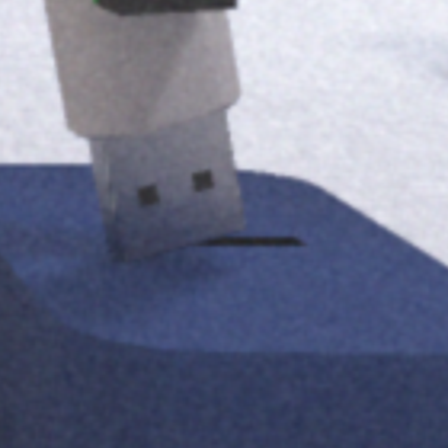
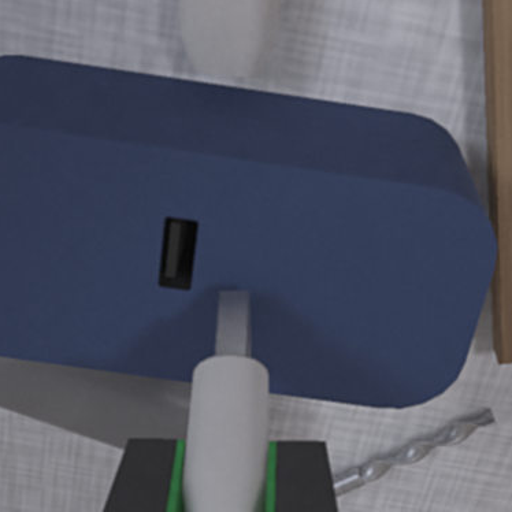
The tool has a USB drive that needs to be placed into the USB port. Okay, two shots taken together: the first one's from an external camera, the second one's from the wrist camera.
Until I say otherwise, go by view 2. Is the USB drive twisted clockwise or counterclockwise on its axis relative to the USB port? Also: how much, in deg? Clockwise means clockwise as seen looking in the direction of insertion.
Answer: counterclockwise, 8°
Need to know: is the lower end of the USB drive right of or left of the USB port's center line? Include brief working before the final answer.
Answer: Tip at (235, 315), USB port at (177, 254)
Gap along the axis ≈ 1.7 mm
Pushed straight in, it lands at (236, 308)
Its miss has a component of 68.4 px right
Scale that way ≈ 6.61 px/mm
Offset = 68.4 / 6.61 = 10.3 mm
=> right
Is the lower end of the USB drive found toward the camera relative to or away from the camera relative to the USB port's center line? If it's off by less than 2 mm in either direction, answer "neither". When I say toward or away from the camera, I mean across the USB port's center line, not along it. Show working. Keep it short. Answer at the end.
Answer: View 2: tip at (235, 315), USB port at (177, 254)
View 1: tip at (177, 242), USB port at (238, 241)
Let g be the gap along the axis, d the offset away from view 2's camera, and s the offset to the right in view 2
s ≈ 10.3 mm
In view 2 it looks 6.6 mm out along the axis: 0.57 g + 0.82 d - 0.06 s = 6.6
In view 1 it looks -0.4 mm out along the axis: 0.98 g - 0.03 d - 0.18 s = -0.4
Solving: g = 1.7 mm, d = 7.6 mm
=> away
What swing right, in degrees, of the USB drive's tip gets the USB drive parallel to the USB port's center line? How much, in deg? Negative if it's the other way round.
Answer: 5
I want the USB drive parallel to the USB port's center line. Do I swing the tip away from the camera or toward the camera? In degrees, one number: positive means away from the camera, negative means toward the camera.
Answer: 14
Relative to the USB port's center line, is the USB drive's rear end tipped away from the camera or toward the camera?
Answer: away
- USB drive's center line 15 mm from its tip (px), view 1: (149, 83)
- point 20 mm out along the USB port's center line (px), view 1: (251, 30)
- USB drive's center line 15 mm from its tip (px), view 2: (230, 406)
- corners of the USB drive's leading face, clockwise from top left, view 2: (219, 289), (249, 289), (251, 339), (222, 339)
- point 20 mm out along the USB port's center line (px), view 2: (152, 345)
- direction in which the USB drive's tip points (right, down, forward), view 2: [-0.01, -0.60, 0.80]
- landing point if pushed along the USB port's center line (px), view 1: (176, 260)
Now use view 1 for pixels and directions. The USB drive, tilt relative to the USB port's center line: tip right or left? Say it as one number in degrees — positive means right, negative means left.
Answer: 12
